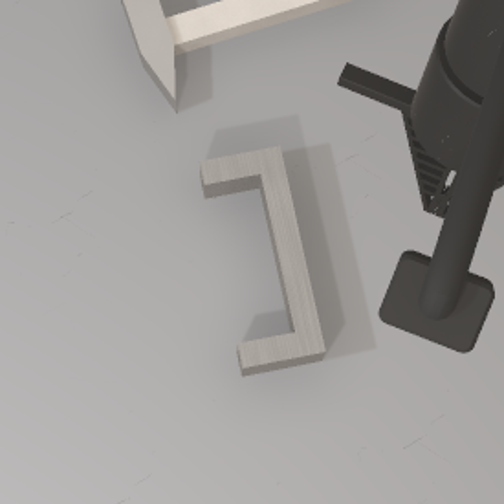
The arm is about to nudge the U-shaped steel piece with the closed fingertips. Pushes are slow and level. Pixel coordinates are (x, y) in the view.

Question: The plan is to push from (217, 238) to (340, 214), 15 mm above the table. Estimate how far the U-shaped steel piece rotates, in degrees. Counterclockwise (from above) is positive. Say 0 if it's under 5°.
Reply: -38
